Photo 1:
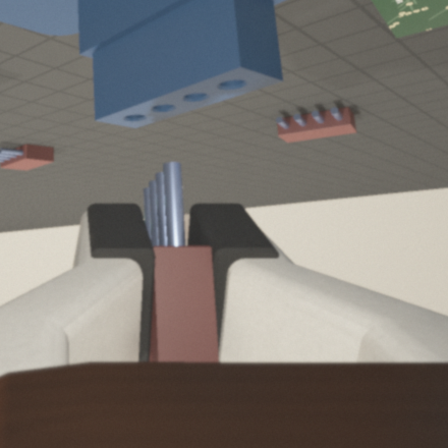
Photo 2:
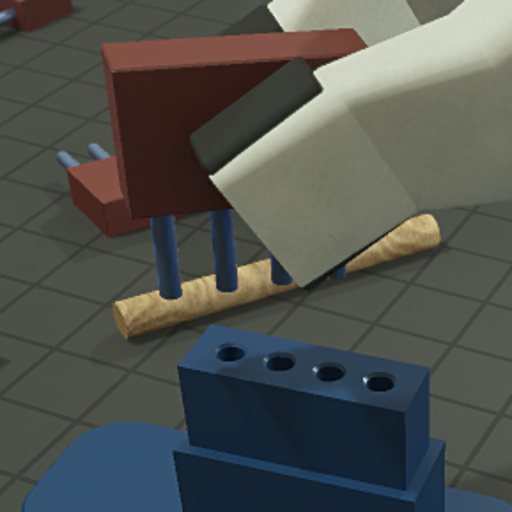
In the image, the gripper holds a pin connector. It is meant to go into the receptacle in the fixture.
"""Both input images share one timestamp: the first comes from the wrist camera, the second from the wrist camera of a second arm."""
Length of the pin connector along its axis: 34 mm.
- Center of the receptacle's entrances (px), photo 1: [178, 103]
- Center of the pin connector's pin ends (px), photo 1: [159, 177]
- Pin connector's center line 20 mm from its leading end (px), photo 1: [165, 283]
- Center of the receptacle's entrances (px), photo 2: [304, 366]
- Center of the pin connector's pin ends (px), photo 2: [255, 283]
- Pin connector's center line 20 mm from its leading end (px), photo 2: [246, 152]
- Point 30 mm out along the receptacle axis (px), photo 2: [290, 184]
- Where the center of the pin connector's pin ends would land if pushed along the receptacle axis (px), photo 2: [263, 360]
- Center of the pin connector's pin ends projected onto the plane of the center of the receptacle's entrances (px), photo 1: [155, 111]
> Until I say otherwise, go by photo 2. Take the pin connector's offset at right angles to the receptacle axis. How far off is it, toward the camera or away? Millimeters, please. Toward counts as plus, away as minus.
-2.3 mm
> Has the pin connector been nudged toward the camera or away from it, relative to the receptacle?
Away from it
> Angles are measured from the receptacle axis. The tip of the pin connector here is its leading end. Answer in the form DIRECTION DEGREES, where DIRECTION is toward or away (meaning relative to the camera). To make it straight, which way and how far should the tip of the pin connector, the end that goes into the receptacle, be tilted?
away 2
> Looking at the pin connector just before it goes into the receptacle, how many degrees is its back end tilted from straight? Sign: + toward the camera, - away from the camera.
-2°
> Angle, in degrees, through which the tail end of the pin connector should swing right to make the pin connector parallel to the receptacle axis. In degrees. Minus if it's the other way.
-2
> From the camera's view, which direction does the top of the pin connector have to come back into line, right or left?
Left
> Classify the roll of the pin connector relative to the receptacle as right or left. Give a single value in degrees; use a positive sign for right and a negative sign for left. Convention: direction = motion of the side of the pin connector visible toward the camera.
36
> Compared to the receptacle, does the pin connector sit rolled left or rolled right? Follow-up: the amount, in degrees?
Right, 36 degrees
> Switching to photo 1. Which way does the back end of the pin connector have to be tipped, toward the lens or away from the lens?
Away from the lens
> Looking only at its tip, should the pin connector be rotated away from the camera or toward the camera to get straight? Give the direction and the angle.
Toward the camera, 2°
